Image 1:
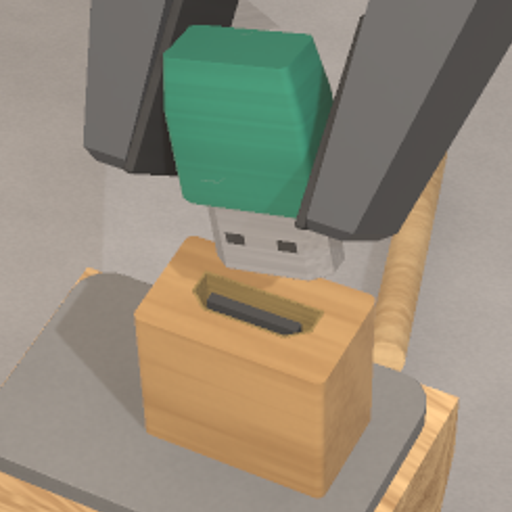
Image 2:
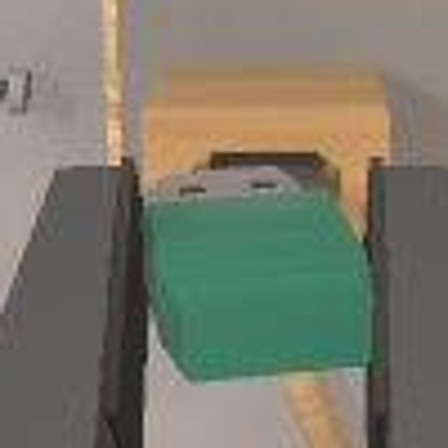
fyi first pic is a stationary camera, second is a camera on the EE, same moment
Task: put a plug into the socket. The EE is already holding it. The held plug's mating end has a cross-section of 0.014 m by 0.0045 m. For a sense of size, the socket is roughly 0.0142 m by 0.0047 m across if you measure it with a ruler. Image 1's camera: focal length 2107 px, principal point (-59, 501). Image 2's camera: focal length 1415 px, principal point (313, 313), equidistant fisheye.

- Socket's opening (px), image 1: (253, 307)
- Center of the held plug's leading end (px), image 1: (276, 263)
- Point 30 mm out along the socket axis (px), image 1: (247, 109)
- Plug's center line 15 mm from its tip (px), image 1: (255, 144)
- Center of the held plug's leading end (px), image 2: (220, 192)
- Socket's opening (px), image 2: (265, 176)
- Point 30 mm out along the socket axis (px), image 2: (252, 281)
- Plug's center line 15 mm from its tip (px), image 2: (250, 266)
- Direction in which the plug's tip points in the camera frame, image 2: [-0.22, -0.47, 0.86]
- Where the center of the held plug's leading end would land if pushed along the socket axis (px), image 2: (226, 162)
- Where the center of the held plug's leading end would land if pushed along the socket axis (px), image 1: (278, 326)
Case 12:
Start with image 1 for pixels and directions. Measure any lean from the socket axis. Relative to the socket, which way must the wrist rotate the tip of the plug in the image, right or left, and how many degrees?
Left, 7 degrees
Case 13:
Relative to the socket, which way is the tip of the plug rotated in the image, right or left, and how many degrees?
Right, 7 degrees
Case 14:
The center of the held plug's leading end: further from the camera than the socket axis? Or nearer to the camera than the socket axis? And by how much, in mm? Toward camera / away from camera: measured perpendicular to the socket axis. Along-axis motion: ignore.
2.9 mm nearer
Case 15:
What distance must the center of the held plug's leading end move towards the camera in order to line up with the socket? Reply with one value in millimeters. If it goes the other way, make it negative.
-2.9
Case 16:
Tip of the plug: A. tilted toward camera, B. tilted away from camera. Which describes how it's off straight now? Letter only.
A
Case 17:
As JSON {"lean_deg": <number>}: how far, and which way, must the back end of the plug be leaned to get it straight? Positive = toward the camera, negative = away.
{"lean_deg": 13}
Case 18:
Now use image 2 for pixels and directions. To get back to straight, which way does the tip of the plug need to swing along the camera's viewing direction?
Away from the camera
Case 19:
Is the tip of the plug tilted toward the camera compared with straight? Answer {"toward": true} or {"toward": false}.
{"toward": true}
